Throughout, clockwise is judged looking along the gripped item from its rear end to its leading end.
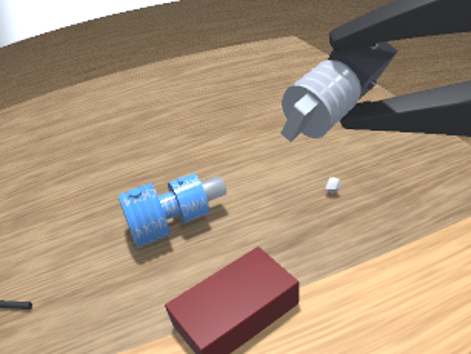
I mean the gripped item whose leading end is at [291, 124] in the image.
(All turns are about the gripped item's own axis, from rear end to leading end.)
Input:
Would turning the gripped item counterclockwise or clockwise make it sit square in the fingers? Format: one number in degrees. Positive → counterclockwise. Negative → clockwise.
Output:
-31.4

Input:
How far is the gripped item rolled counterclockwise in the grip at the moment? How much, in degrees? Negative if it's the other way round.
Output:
31.4
